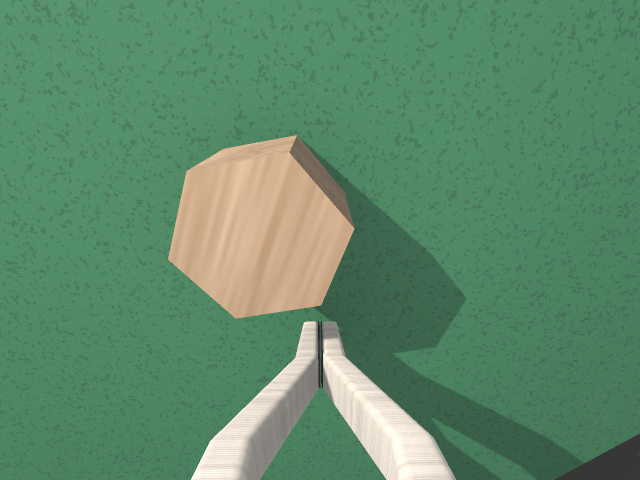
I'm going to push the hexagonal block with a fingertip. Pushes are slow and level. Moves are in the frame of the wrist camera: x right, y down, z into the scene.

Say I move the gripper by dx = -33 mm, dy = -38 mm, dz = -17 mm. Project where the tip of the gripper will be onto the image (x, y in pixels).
(213, 230)

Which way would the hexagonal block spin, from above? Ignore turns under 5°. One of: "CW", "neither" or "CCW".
CW
